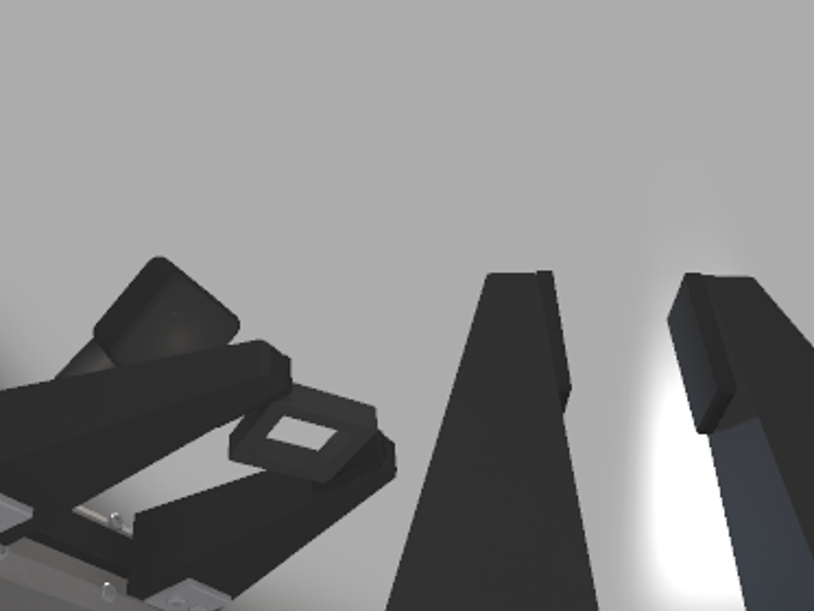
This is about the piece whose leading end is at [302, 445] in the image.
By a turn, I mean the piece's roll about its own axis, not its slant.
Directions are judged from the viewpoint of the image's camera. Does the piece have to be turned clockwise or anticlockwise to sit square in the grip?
Clockwise
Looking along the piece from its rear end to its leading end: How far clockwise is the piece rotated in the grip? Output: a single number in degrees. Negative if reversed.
26
